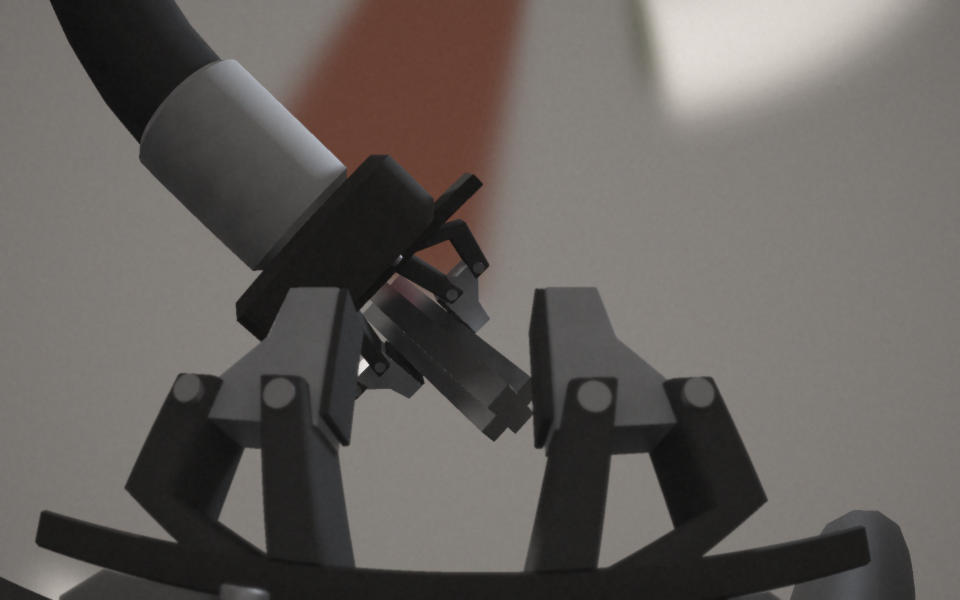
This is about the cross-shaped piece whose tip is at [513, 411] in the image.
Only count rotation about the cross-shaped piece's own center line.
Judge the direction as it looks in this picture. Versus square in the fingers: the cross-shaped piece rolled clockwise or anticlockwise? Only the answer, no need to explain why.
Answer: clockwise
